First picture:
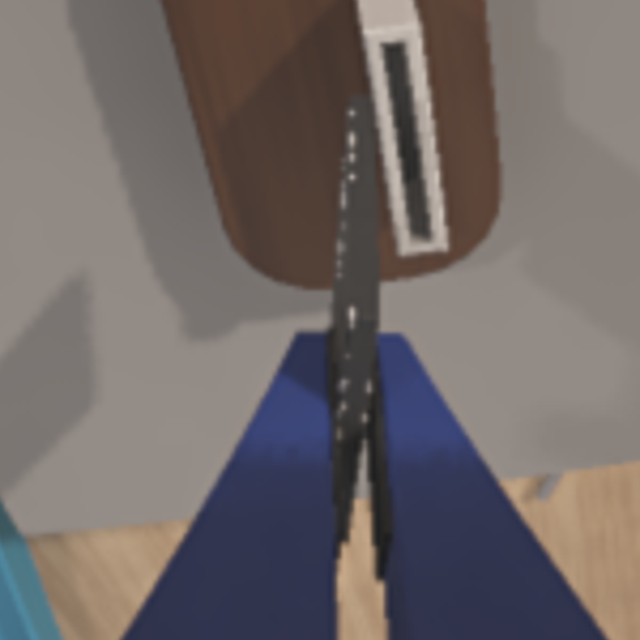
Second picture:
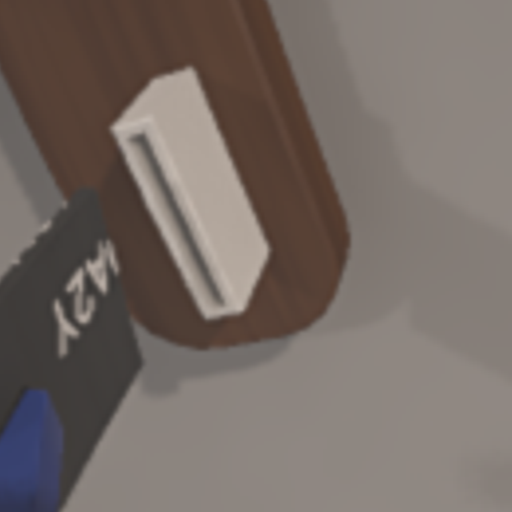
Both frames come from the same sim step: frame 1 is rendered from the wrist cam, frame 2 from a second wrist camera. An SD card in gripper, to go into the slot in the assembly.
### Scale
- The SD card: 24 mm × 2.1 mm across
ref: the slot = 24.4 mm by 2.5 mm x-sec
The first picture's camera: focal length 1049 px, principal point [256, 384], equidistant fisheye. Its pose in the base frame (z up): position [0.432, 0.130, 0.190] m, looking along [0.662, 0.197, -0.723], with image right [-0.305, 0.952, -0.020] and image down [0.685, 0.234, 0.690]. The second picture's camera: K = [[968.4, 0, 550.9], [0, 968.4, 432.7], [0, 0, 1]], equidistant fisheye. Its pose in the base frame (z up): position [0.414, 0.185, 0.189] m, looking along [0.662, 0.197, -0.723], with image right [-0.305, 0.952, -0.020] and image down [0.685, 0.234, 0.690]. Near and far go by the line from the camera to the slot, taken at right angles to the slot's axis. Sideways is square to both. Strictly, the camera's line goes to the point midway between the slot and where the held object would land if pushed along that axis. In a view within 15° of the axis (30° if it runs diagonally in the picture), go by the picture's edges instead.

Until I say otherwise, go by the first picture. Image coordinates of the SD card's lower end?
[351, 205]
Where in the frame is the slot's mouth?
[409, 148]
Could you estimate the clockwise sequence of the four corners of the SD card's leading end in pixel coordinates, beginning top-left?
[349, 94], [372, 96], [351, 303], [331, 301]
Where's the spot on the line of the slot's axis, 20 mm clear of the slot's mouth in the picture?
[431, 267]
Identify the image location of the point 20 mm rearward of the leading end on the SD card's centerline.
[350, 338]
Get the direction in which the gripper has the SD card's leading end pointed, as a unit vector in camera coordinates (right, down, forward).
[0.07, -0.68, 0.73]
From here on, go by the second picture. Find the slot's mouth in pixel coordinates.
[177, 225]
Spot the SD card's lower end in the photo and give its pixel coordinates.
[113, 279]
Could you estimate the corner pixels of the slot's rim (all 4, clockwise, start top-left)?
[126, 137], [145, 132], [226, 306], [209, 309]
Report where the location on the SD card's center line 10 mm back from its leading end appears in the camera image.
[75, 333]
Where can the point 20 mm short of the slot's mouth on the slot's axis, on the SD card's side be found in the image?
[116, 332]
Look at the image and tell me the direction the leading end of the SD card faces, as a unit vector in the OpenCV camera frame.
[0.07, -0.68, 0.73]
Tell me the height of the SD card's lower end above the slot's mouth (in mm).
7 mm
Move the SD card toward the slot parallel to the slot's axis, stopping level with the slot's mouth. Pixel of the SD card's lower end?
[135, 243]
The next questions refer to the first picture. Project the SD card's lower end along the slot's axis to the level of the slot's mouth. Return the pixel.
[347, 165]
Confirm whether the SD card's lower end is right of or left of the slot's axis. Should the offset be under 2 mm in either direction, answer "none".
left
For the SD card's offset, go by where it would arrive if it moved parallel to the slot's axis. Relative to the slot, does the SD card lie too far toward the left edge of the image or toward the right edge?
It lies too far toward the left edge.
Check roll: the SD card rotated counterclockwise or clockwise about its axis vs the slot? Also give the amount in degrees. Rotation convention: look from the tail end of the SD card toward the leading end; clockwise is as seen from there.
clockwise, 13°
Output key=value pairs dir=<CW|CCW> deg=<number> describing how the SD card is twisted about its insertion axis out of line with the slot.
dir=CW deg=13
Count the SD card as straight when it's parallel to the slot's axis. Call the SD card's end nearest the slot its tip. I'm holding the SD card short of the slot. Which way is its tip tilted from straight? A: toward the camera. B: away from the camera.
B
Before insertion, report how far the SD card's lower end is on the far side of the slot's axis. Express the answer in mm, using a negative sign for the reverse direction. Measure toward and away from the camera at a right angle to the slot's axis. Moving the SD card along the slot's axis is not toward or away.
+1
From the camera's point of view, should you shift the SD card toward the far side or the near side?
The near side
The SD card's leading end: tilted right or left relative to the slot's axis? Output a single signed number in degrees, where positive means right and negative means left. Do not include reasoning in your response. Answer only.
+3
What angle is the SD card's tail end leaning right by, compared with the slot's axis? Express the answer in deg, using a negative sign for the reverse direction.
-3
